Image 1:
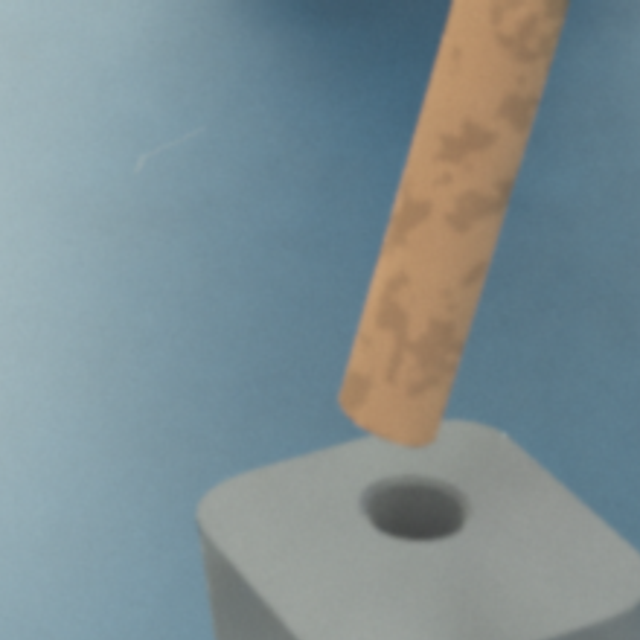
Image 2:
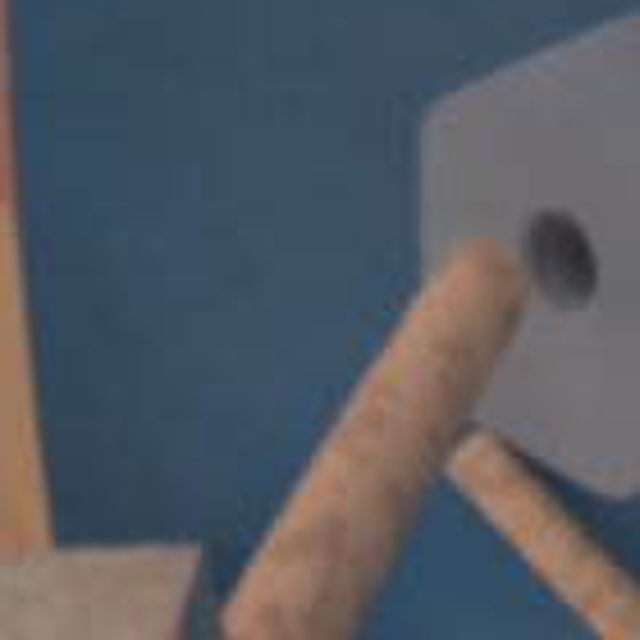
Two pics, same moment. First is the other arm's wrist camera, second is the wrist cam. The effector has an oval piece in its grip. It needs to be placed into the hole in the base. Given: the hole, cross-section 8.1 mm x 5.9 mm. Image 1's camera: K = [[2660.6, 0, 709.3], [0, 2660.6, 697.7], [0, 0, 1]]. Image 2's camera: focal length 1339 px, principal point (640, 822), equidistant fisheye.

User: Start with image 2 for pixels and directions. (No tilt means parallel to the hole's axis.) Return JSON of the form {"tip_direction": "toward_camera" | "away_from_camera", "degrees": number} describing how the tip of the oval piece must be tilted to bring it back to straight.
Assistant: {"tip_direction": "toward_camera", "degrees": 15}
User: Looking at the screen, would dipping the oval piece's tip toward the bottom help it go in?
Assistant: Yes
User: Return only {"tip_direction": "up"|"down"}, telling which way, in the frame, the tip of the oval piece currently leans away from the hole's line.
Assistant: {"tip_direction": "up"}
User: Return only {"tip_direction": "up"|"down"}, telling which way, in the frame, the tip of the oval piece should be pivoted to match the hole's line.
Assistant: {"tip_direction": "down"}
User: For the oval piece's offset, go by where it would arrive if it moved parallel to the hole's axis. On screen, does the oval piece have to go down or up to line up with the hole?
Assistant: Down
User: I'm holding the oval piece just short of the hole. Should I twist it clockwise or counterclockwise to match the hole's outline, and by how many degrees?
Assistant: Clockwise, 5 degrees.
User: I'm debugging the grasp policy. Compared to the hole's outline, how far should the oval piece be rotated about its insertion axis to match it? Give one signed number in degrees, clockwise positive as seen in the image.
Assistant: 5°
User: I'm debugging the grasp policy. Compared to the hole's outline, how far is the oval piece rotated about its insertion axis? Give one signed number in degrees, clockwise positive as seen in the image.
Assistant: -5°
